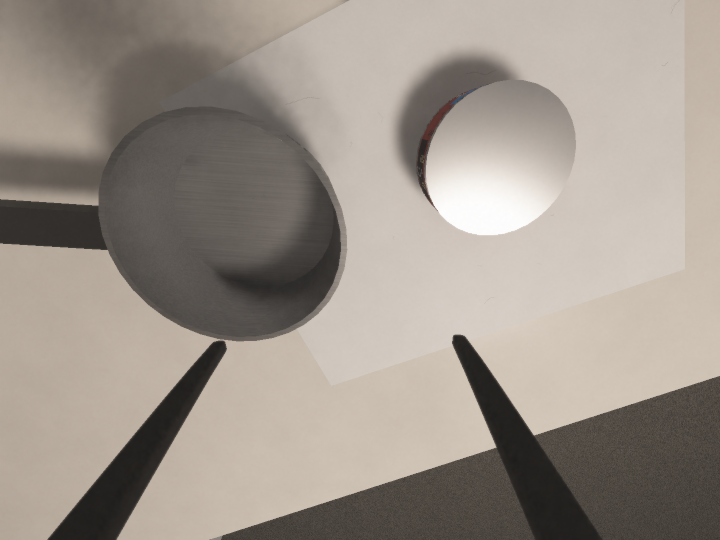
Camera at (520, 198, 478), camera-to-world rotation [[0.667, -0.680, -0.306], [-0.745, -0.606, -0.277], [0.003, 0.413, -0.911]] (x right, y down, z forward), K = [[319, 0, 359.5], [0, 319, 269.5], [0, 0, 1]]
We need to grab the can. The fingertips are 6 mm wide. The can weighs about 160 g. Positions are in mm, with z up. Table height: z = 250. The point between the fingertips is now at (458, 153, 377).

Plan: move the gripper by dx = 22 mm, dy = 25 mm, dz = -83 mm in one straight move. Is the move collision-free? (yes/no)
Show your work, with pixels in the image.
Path of the gripper's tip: (338, 342) to (338, 206)
Height above the table: 127 mm to 44 mm
Nothing is in the way.
Answer: yes
